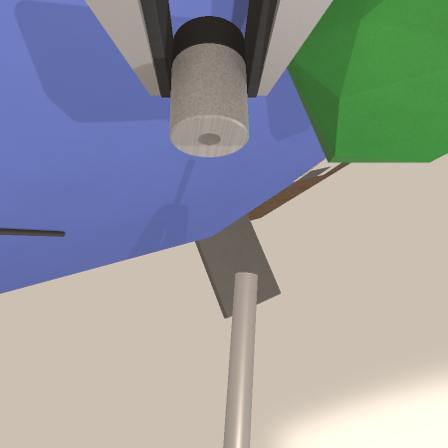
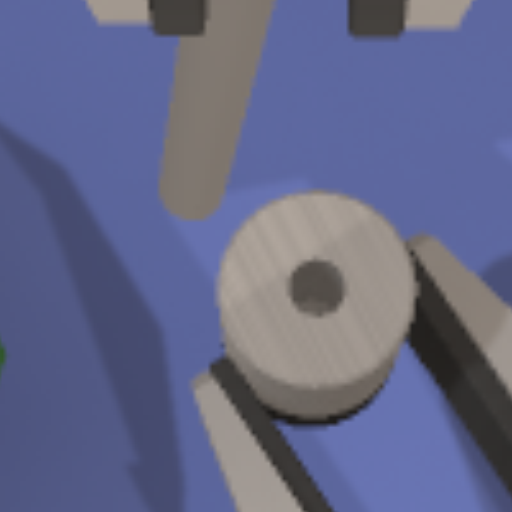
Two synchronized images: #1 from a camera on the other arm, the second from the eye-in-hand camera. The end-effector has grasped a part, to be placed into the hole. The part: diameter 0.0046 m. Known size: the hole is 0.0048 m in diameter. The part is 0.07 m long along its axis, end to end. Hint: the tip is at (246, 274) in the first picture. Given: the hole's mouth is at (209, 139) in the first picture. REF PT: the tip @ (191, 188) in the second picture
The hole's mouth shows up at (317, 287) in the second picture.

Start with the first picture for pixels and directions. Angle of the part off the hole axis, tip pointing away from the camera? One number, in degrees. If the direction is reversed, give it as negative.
2

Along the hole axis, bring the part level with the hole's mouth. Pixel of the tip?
(241, 152)

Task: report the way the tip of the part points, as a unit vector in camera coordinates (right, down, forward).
[0.10, -0.93, 0.36]

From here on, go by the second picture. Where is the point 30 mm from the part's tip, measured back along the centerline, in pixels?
(224, 21)

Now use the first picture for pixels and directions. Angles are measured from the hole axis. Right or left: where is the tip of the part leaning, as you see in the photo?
right

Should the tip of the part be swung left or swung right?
It should be swung left.

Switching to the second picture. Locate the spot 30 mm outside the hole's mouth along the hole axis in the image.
(329, 193)

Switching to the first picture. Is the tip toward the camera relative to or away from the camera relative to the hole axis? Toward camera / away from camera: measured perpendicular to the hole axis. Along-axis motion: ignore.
away

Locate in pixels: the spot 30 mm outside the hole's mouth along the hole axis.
(210, 282)

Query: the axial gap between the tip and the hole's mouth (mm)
28 mm

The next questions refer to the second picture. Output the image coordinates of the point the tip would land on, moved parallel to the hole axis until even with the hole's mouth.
(204, 276)

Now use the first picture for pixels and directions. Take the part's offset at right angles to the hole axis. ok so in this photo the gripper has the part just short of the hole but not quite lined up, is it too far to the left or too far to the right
too far to the right

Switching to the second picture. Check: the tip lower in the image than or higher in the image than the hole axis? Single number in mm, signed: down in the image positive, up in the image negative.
-1
